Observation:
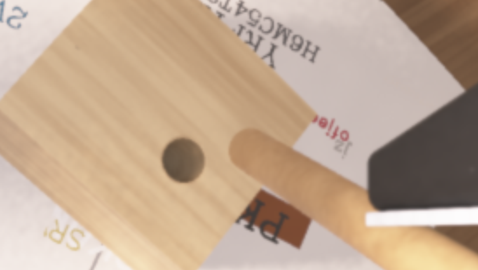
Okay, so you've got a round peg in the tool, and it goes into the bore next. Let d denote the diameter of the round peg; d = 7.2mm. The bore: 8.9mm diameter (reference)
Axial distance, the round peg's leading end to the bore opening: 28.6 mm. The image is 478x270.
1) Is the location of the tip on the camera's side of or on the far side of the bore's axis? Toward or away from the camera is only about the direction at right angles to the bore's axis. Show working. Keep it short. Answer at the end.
Tip at (248, 149), bore at (184, 160)
Gap along the axis ≈ 28.6 mm
Pushed straight in, it lands at (189, 165)
Its miss has a component of 3.1 px away from the camera
Scale that way ≈ 4.76 px/mm
Offset = 3.1 / 4.76 = 0.7 mm
Final answer: far side
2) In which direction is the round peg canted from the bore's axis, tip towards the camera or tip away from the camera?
away
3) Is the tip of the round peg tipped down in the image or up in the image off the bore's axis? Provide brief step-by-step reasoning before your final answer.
Tip at (248, 149)
50 mm back along its center line: (410, 250)
If it were straight, that would be at (427, 102)
The difference has a component of 139.5 px down in the image
At about 8.79 px/mm, that's 139.5 / 8.79 = 15.9 mm
Its tail end leans asin(15.9 / 50) = 19° that way, so its tip points up in the image
Final answer: up
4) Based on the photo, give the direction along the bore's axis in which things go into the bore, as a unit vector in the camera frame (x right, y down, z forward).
[-0.29, 0.02, 0.96]
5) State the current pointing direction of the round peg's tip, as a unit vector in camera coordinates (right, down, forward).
[-0.26, -0.32, 0.91]
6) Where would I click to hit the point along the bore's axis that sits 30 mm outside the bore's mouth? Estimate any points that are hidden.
(246, 141)
